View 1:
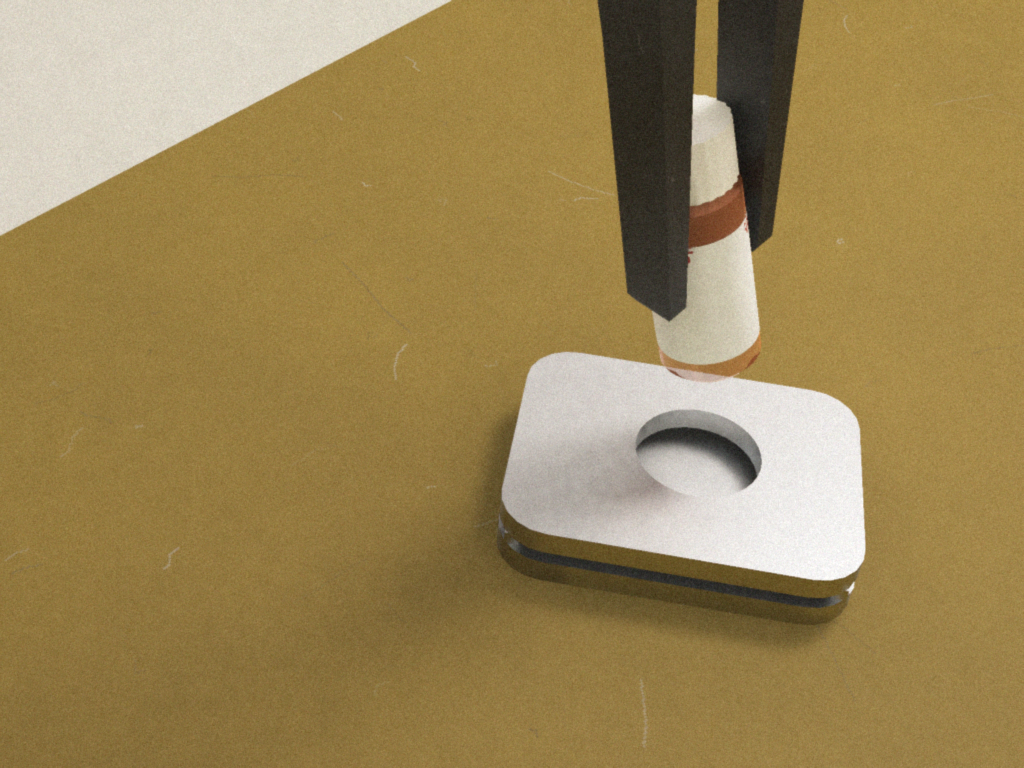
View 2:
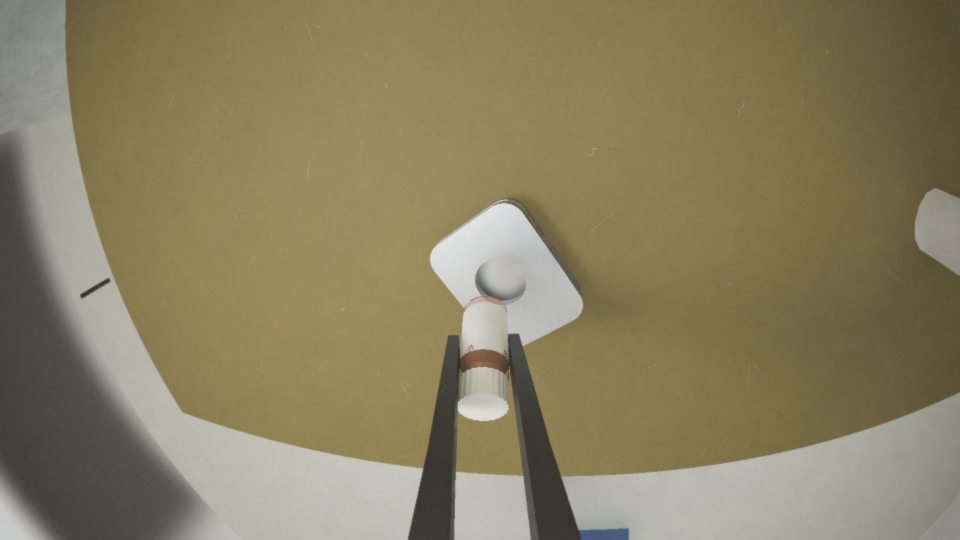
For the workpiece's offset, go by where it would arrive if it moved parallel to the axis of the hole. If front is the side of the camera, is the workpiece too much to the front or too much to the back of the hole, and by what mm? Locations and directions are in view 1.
Too much to the back, 5 mm.

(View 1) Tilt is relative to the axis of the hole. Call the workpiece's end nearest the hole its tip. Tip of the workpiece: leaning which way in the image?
Right

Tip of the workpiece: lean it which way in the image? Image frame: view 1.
Left

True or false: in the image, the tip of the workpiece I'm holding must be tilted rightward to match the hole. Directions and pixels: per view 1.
False

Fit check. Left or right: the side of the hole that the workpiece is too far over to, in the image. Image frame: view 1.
Left

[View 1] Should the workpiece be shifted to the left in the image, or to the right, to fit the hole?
It should be shifted to the right.
